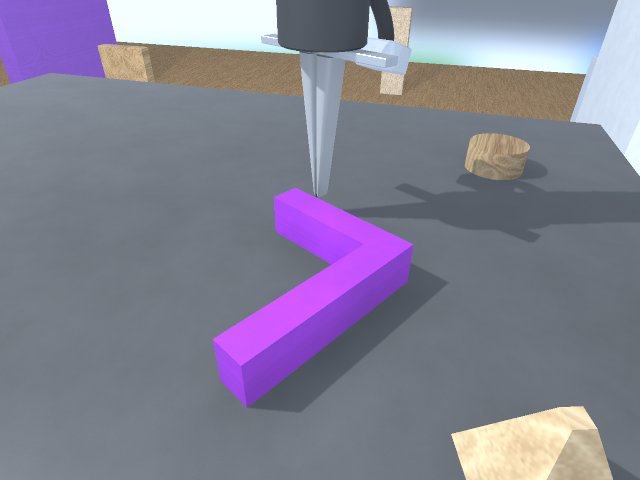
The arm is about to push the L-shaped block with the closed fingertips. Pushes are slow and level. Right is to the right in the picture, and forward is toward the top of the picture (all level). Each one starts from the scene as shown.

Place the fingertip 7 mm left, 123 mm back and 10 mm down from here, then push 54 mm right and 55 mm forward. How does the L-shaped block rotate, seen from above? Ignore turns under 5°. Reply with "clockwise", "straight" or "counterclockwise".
straight

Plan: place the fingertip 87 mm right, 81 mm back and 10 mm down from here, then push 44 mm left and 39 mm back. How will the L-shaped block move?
It slides, and turns clockwise by about 15° (seen from above).

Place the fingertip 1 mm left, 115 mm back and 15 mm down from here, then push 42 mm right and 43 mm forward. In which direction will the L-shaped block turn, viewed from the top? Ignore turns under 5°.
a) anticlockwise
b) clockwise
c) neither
c

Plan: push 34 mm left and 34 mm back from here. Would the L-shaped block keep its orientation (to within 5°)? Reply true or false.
false

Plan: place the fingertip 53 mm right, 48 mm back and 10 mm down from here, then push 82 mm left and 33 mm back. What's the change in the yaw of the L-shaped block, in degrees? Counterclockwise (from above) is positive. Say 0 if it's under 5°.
28

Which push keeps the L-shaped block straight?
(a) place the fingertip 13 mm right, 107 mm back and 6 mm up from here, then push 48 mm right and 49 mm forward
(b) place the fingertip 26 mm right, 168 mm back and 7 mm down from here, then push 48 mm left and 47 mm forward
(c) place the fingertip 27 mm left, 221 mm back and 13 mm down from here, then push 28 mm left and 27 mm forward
(a)

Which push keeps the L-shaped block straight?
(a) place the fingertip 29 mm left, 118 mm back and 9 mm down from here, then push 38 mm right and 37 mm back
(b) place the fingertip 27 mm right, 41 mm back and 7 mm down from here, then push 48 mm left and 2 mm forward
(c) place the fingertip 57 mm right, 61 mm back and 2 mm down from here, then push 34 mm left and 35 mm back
(c)

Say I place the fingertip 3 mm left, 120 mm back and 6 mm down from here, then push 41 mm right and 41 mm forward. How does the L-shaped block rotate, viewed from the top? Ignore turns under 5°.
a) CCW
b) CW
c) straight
c

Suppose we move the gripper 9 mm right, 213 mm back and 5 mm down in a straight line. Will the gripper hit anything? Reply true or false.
true

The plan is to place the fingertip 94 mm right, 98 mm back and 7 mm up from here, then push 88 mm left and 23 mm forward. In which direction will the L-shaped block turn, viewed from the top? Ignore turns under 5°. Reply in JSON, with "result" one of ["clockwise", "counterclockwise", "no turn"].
{"result": "counterclockwise"}

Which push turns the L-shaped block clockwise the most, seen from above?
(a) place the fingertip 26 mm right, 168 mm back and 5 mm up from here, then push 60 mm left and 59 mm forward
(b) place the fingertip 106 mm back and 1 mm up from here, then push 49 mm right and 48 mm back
(a)
